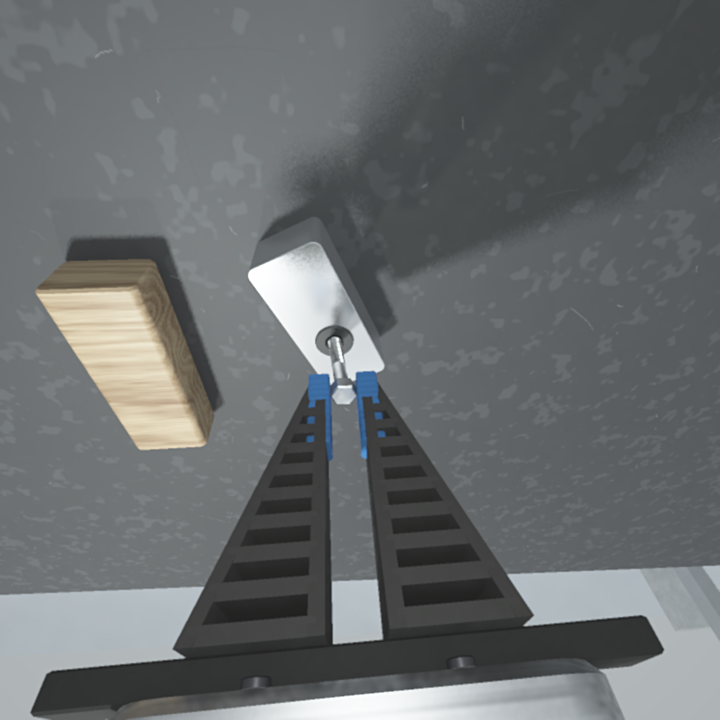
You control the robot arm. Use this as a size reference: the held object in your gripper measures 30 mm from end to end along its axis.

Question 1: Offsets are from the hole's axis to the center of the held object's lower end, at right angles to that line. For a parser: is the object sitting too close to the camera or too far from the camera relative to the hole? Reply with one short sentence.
It is too close to the camera.
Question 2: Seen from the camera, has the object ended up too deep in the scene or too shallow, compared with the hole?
Too shallow
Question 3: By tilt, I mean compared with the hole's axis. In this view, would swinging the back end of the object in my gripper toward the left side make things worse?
No
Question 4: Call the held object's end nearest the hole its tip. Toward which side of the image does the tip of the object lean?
Left
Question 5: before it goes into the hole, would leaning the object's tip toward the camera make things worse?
no
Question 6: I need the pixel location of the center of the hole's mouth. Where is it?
(334, 342)
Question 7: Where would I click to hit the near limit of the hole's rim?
(334, 336)
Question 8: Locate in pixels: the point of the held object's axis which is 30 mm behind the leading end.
(344, 396)
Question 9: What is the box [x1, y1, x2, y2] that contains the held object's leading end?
[328, 336, 340, 347]
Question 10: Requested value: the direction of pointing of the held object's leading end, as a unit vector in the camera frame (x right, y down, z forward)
[-0.15, -0.62, 0.77]
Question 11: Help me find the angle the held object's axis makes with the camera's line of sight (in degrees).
35.3 deg
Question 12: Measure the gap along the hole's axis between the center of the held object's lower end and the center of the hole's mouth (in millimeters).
1.6 mm
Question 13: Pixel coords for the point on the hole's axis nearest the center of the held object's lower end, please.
(334, 345)
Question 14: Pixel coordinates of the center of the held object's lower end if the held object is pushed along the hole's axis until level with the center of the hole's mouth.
(334, 339)
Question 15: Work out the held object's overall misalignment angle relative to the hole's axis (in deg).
6.0 deg
